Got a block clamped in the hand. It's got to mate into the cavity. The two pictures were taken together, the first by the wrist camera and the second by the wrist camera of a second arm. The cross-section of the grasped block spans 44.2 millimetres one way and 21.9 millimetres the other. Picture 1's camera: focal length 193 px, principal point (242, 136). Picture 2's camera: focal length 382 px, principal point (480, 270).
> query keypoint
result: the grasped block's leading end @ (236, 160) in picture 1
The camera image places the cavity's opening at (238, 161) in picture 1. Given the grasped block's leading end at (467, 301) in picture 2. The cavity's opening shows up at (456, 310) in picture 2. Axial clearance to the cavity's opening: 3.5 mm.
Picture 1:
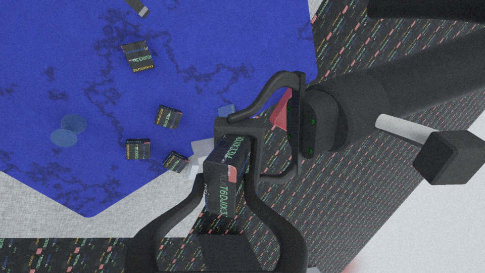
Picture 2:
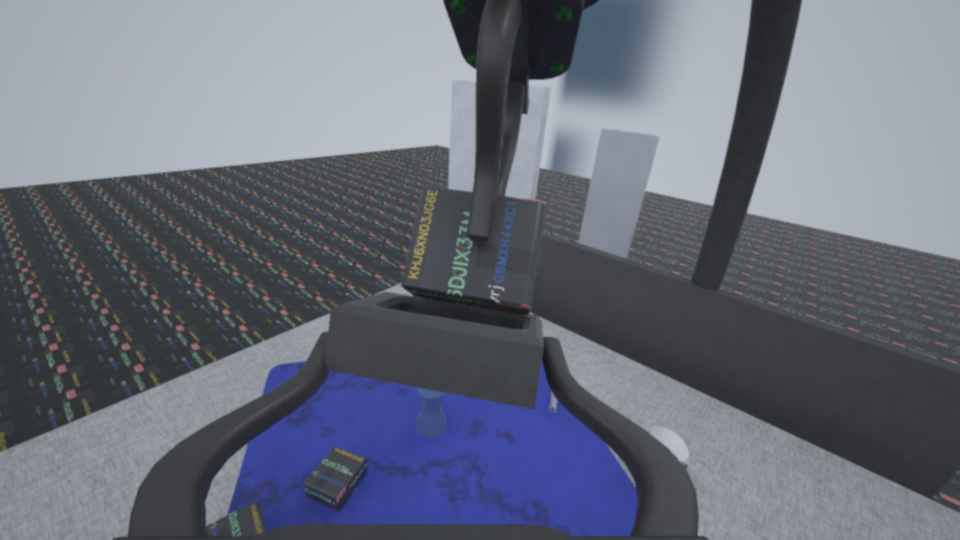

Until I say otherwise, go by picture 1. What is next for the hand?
Swing the block's back end 17° right, pivoting on its leading end. Move the block 1.4 mm right and 3.1 mm away from the camera. Then guide it straight in.

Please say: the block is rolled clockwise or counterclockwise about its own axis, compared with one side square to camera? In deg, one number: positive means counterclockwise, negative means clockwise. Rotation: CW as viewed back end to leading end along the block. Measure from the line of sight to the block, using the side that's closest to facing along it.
22
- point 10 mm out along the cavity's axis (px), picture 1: (238, 168)
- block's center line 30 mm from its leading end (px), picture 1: (223, 184)
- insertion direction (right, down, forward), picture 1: [-0.03, -0.48, 0.88]
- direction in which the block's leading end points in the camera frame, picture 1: [0.27, -0.44, 0.86]
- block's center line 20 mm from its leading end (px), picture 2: (477, 247)
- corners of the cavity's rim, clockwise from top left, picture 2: (377, 305), (403, 296), (525, 315), (523, 329)
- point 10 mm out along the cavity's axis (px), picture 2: (460, 282)
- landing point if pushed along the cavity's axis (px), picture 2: (465, 311)
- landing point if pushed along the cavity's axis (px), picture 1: (236, 158)
